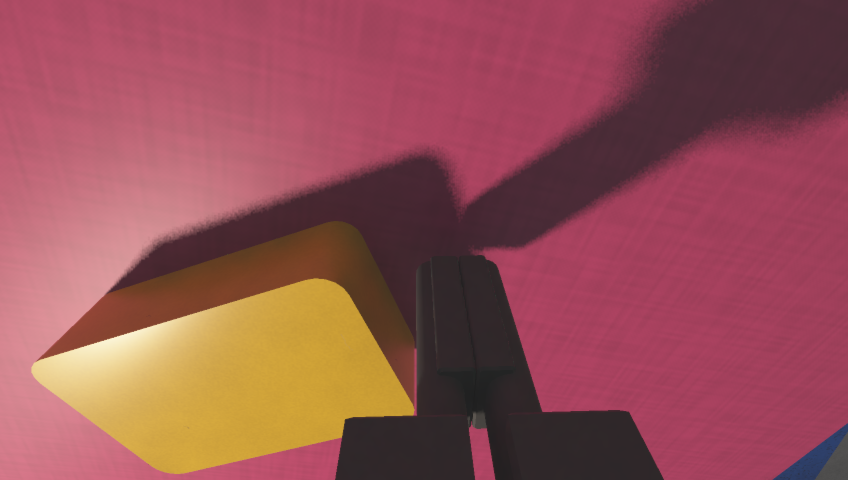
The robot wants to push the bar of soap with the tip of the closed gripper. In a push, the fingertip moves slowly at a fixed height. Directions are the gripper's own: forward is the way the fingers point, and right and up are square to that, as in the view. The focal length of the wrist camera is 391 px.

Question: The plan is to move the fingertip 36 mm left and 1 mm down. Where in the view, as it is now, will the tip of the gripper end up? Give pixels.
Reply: [326, 290]

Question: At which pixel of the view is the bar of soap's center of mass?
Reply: [250, 357]

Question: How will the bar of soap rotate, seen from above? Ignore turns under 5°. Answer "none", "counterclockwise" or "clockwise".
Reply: counterclockwise

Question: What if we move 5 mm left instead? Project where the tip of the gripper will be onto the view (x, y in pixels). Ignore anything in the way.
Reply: [439, 283]

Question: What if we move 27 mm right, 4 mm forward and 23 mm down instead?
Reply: [538, 329]

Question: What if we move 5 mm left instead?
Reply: [436, 283]
